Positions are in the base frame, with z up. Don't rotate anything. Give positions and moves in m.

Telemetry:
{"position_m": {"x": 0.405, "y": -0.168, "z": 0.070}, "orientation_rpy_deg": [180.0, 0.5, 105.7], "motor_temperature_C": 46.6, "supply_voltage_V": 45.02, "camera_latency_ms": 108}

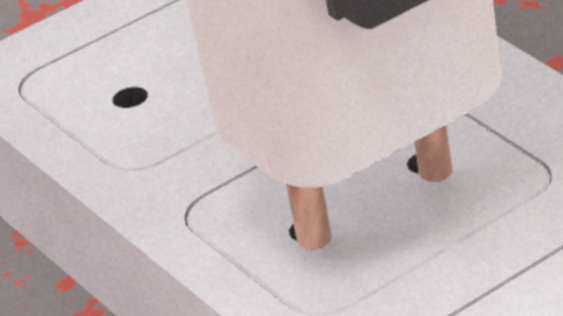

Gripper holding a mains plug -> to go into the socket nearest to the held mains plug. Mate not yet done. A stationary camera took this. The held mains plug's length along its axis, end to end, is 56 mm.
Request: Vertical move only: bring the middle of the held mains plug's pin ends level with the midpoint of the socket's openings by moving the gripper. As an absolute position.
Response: {"x": 0.405, "y": -0.168, "z": 0.068}
